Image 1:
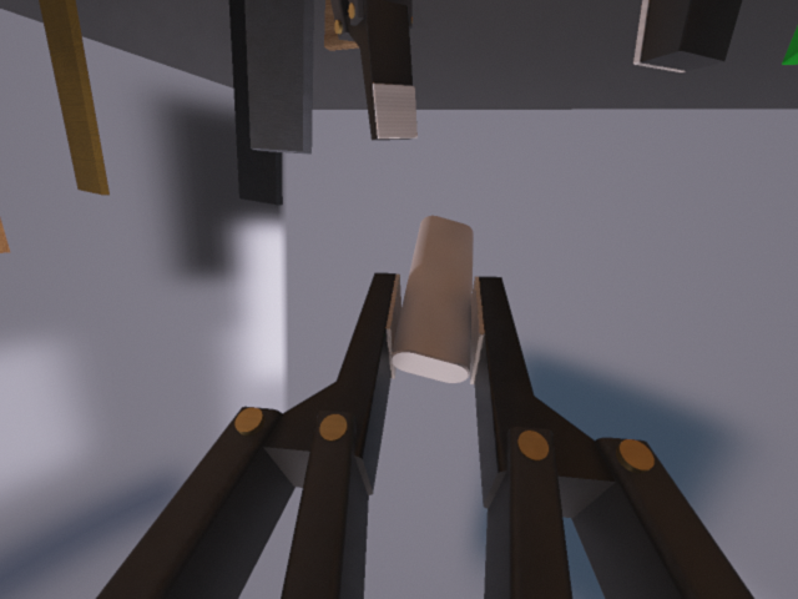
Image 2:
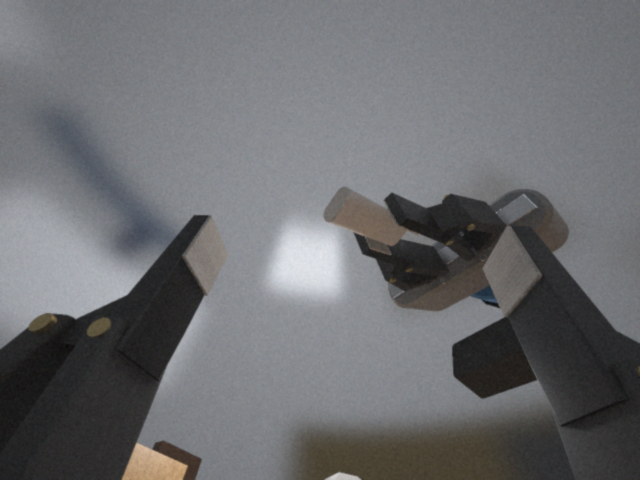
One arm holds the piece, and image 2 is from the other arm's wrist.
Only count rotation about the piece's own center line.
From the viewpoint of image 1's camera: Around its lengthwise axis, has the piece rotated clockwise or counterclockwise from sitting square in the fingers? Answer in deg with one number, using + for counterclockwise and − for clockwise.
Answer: -15

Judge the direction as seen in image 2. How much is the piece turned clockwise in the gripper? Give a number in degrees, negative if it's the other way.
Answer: -15

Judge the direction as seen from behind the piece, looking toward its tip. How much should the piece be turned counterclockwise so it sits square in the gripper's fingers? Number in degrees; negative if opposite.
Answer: 15
